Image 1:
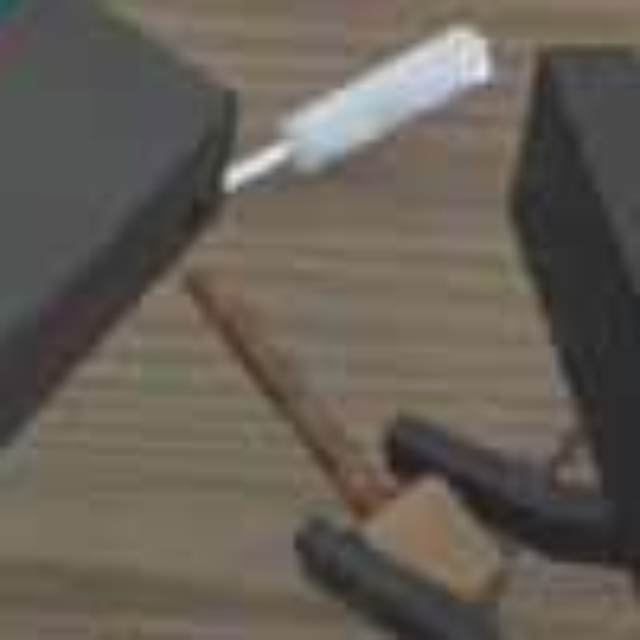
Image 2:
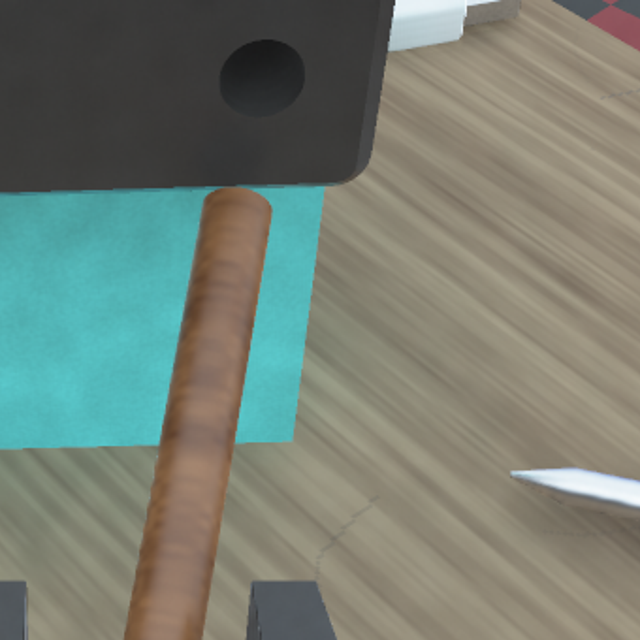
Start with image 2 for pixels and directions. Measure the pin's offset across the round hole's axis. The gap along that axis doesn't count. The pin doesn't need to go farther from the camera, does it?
No, it doesn't.
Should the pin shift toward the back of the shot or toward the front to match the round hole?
Toward the front
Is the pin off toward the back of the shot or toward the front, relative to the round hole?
Toward the back
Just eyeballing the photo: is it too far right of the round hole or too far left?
It's too far left.
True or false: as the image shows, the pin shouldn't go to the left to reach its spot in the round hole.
True
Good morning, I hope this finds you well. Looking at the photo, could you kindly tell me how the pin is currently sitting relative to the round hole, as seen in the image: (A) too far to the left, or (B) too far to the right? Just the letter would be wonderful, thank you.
A
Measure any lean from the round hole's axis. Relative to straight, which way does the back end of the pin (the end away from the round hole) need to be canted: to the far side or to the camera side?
Camera side
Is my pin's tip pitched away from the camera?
No.
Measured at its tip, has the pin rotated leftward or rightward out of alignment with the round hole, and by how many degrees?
Rightward, 13.5°
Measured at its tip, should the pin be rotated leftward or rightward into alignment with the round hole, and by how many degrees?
Leftward, 13.5°
